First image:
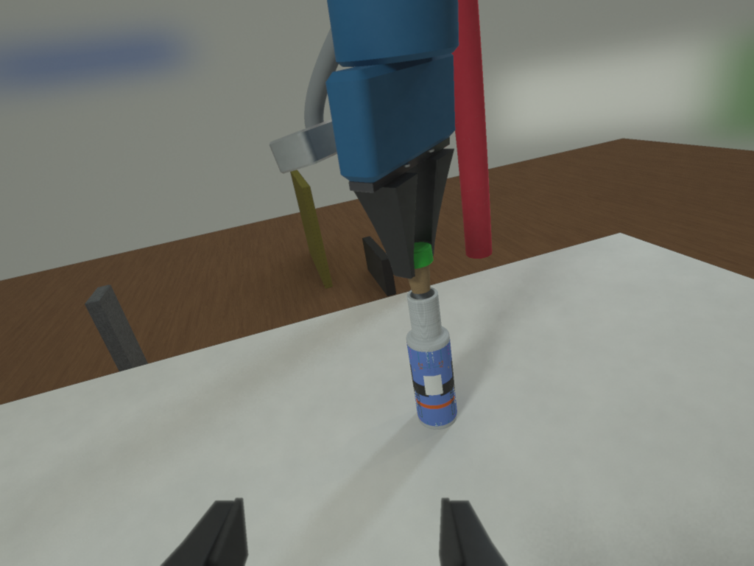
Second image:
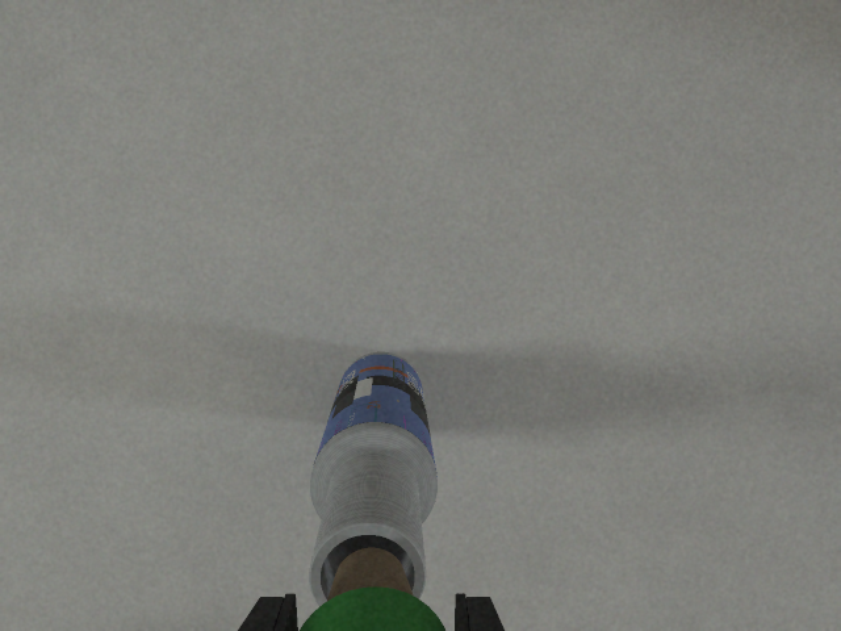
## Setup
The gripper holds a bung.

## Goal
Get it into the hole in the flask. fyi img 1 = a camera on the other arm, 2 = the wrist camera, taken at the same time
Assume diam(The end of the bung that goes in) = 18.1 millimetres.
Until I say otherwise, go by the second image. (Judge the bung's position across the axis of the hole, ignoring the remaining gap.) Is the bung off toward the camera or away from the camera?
toward the camera
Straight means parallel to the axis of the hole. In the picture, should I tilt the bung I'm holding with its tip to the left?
No
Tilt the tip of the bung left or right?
Right
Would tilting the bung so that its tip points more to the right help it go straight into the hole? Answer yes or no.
yes
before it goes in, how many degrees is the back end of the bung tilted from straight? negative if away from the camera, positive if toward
+4.7°
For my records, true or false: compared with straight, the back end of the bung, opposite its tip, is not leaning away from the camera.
True
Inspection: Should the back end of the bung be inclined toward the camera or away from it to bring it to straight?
The back end should be inclined 4.7° away from the camera.
